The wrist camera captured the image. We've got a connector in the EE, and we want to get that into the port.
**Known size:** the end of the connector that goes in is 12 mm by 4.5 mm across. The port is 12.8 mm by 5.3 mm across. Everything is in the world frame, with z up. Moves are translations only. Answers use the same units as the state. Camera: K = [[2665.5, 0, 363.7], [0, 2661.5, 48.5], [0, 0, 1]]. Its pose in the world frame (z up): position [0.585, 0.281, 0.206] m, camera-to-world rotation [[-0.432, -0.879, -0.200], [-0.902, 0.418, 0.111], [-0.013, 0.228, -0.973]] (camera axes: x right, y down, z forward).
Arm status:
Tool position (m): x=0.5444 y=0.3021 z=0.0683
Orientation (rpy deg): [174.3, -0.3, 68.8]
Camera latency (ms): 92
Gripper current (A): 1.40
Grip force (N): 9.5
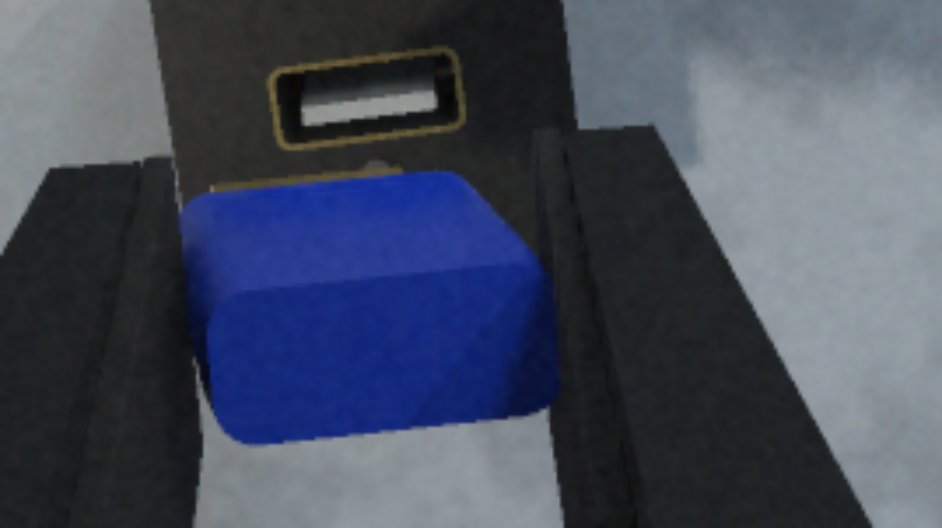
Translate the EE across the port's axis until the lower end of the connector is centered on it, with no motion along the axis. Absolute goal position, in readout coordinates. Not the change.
x=0.5436 y=0.2988 z=0.0683

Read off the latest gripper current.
1.40 A

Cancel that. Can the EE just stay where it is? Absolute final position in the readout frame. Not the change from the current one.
x=0.5444 y=0.3021 z=0.0683
